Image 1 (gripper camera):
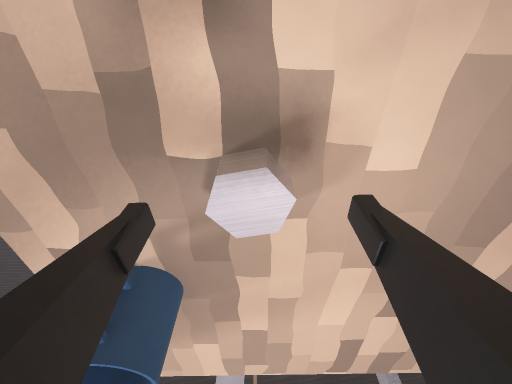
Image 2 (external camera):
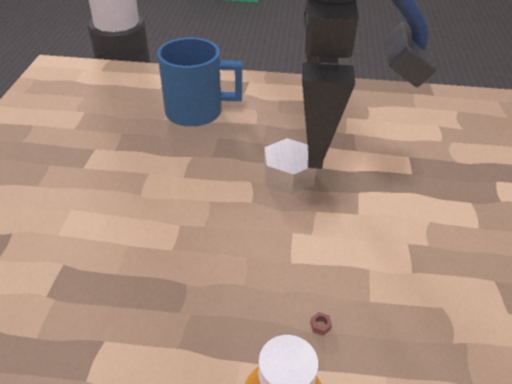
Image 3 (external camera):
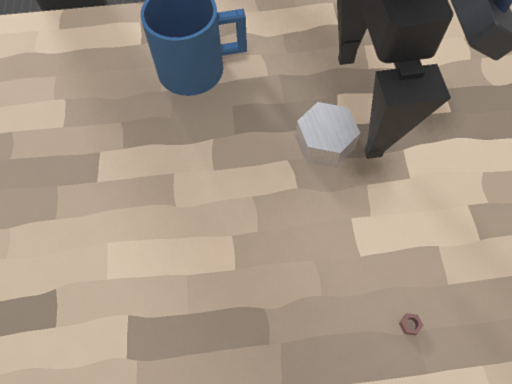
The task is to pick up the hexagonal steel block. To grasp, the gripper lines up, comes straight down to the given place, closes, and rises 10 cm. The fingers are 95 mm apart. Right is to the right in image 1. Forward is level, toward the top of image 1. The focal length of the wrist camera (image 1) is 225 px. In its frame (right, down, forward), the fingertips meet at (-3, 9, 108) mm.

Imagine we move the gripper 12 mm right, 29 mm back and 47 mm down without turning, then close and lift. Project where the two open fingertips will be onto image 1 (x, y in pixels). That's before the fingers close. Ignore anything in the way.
(203, 203) and (333, 198)

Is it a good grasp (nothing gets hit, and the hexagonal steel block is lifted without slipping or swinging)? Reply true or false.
true

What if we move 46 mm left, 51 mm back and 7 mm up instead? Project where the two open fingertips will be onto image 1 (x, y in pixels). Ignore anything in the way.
(92, 290) and (254, 285)

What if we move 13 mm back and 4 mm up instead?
(156, 237) and (346, 231)
